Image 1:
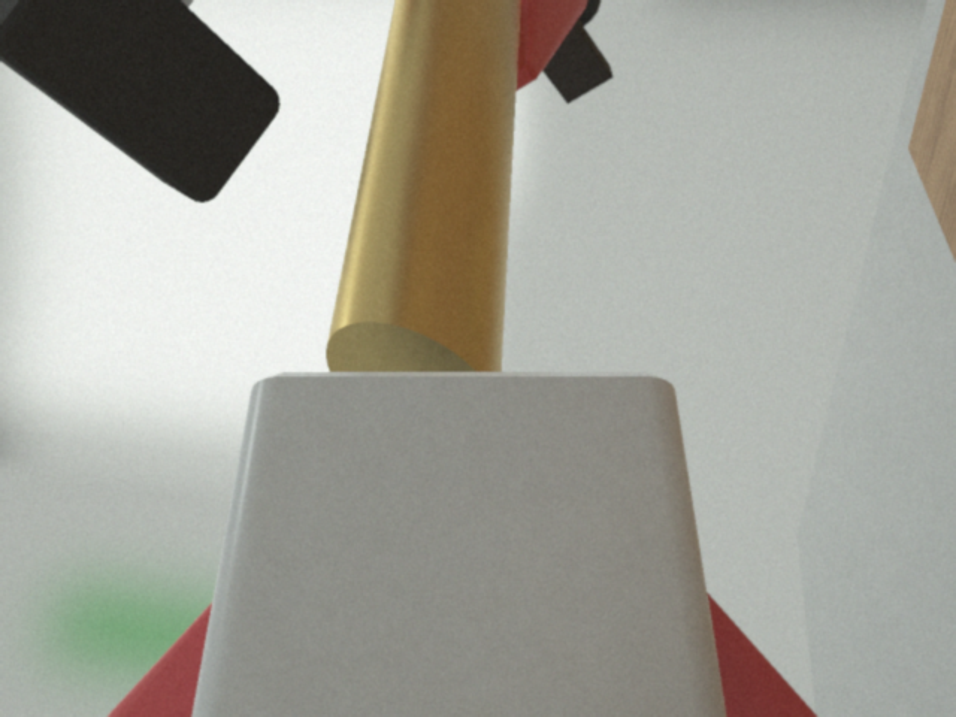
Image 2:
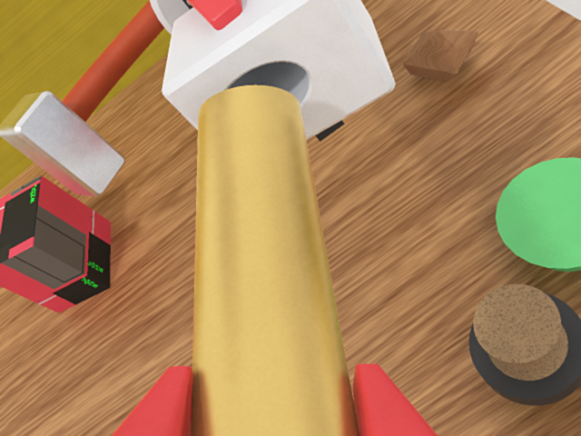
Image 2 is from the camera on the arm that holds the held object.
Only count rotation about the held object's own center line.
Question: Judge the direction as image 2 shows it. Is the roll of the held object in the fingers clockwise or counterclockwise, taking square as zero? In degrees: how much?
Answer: 3.4 deg counterclockwise

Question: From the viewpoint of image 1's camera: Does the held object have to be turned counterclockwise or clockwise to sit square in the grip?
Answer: counterclockwise

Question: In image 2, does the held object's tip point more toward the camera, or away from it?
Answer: away
